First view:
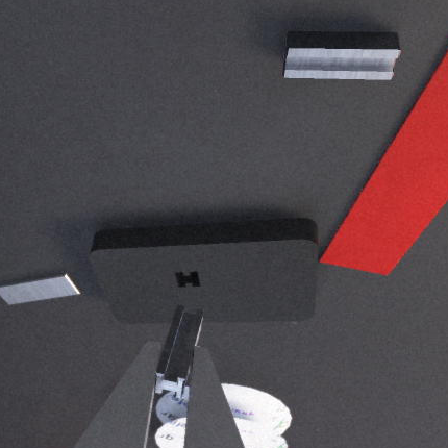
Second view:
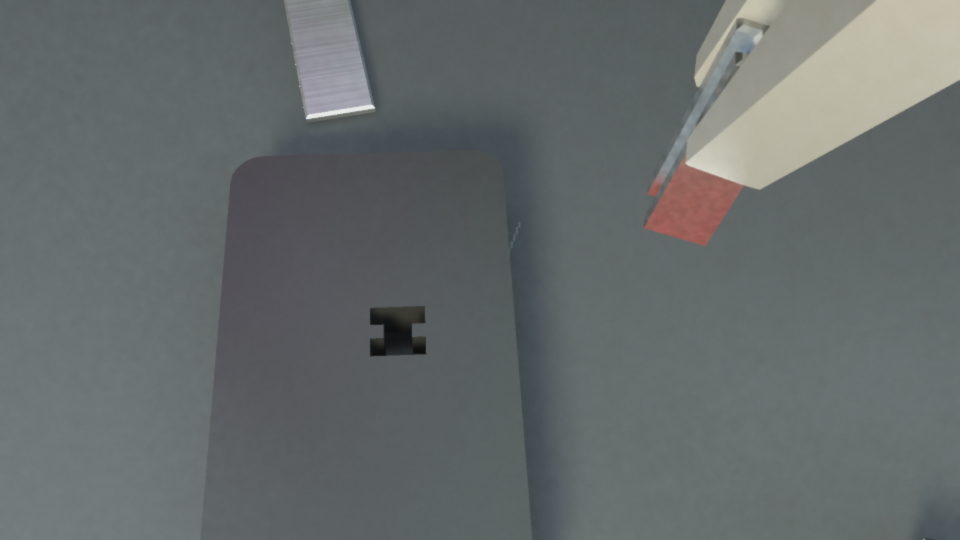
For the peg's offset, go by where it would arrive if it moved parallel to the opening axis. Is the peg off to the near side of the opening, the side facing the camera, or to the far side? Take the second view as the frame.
near

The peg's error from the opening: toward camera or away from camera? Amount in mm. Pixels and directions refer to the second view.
Toward camera, 6 mm.

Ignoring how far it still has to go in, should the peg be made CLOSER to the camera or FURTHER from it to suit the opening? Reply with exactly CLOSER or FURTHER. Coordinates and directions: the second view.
FURTHER

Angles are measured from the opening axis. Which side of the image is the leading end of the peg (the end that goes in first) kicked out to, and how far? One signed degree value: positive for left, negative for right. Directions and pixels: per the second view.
12°

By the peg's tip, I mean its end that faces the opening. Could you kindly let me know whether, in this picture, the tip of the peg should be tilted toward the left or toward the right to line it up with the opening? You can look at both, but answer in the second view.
The tip should be tilted toward the right.

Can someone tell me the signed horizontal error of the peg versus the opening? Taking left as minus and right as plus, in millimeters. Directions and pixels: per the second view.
+43 mm

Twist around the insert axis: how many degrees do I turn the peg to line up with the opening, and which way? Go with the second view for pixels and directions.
13°, counterclockwise

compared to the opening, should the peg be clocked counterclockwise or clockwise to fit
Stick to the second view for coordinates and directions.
counterclockwise

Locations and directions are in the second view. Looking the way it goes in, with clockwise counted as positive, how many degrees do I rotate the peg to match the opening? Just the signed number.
-13

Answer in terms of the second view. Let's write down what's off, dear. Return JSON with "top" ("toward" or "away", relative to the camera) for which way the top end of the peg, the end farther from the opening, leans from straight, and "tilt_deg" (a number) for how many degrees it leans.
{"top": "away", "tilt_deg": 6}

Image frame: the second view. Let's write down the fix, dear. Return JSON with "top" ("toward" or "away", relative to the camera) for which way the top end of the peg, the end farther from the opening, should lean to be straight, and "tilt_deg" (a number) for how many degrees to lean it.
{"top": "toward", "tilt_deg": 6}

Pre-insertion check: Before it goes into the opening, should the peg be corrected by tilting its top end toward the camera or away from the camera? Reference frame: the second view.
Its top end should be tilted 6° toward the camera.
